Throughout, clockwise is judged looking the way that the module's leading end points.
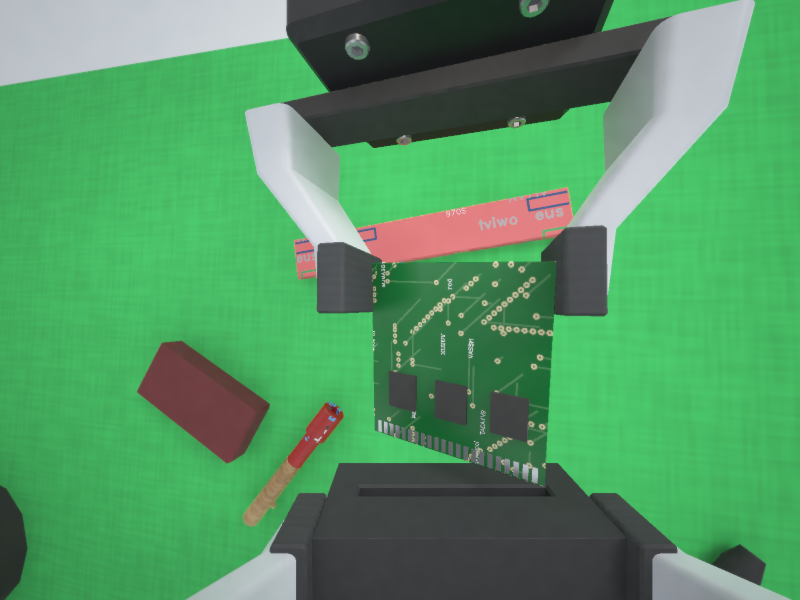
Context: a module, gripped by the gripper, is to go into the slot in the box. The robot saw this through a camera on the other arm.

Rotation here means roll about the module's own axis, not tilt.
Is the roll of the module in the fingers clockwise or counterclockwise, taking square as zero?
Clockwise

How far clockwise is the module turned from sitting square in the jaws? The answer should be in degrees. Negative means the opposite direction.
14
